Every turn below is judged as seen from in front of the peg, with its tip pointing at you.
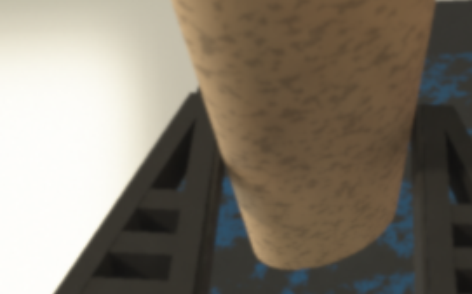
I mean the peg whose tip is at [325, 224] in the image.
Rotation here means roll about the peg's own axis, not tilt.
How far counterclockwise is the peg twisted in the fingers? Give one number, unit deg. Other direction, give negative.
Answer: -24.5
